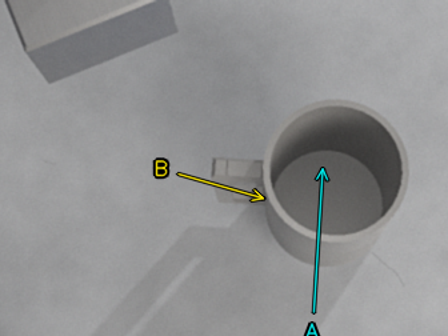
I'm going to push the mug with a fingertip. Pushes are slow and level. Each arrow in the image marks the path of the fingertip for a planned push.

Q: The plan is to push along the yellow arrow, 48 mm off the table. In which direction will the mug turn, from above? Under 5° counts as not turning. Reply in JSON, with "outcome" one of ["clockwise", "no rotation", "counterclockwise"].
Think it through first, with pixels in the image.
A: The push goes from [178, 173] to [263, 198].
In the image, it goes mostly right.
The center of mass is at [319, 191].
The push's line passes below the center of mass.
Pushing right, below the center of mass, turns it counterclockwise.
Answer: {"outcome": "counterclockwise"}
